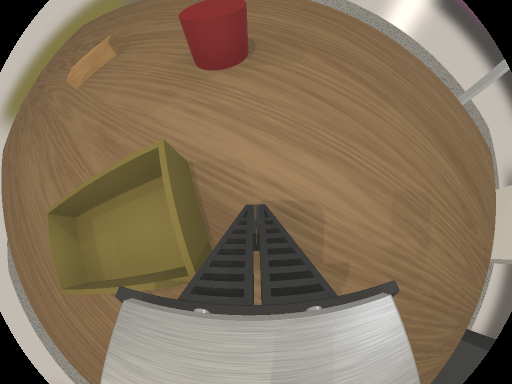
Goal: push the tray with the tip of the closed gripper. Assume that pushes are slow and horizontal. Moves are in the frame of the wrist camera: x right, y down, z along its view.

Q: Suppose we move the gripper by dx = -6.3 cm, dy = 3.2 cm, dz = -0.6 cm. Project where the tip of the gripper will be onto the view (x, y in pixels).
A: [162, 259]

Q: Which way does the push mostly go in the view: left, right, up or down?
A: left

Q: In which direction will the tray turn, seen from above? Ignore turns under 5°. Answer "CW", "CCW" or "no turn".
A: CW
